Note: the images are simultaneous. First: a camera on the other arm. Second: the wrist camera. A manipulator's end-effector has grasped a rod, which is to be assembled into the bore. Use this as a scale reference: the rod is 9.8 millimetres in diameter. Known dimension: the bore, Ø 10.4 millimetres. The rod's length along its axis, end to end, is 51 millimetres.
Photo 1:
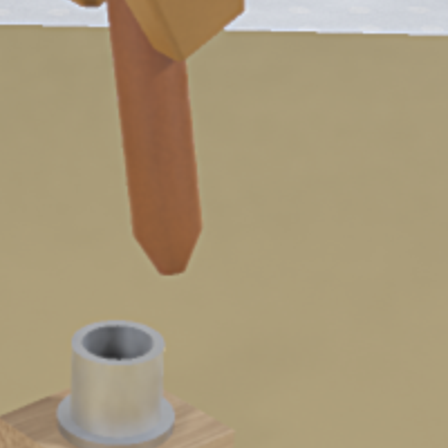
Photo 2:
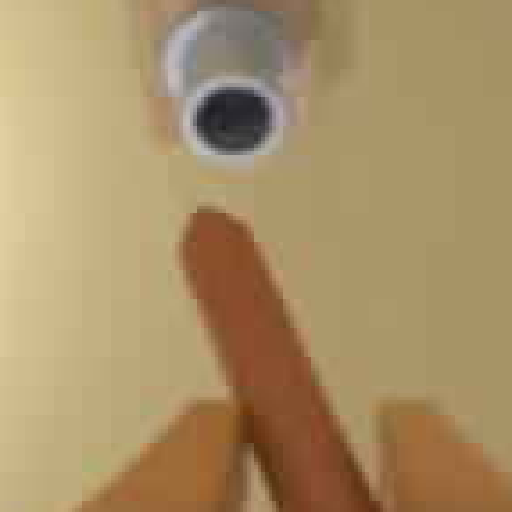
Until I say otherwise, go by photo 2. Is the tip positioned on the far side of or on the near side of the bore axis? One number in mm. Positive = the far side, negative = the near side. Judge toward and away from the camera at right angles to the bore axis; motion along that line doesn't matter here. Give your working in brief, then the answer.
Photo 2: tip at [203, 218], bore at [234, 121]
Photo 1: tip at [172, 271], bore at [117, 342]
Let g be the gap along the axis, d the offset away from photo 2's camera, and s the offset to the right in photo 2
s ≈ -4.8 mm
In photo 2 it looks 11.3 mm out along the axis: 0.58 g + 0.81 d + 0.02 s = 11.3
In photo 1 it looks 10.2 mm out along the axis: 0.88 g + 0.3 d + 0.38 s = 10.2
Solving: g = 11.7 mm, d = 5.7 mm
So: 5.7
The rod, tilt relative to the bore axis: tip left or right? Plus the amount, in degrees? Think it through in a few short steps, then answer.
Tip at [203, 218]
30 mm back along its center line: [276, 392]
If it were straight, that would be at [213, 401]
The difference has a component of 64.3 px right
At about 9.13 px/mm, that's 64.3 / 9.13 = 7.0 mm
Its rear end leans asin(7.0 / 30) = 13° that way, so its tip points left
So: left, 13°
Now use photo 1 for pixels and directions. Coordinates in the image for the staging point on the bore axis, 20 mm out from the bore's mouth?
[121, 216]
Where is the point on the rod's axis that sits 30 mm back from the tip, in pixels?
[149, 57]
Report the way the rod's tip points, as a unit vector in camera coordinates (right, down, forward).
[0.14, 0.93, 0.35]
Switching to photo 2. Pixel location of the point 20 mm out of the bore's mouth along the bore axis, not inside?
[243, 225]
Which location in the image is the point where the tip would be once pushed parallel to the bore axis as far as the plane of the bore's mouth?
[200, 159]
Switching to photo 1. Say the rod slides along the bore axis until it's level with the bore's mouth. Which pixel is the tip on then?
[168, 344]
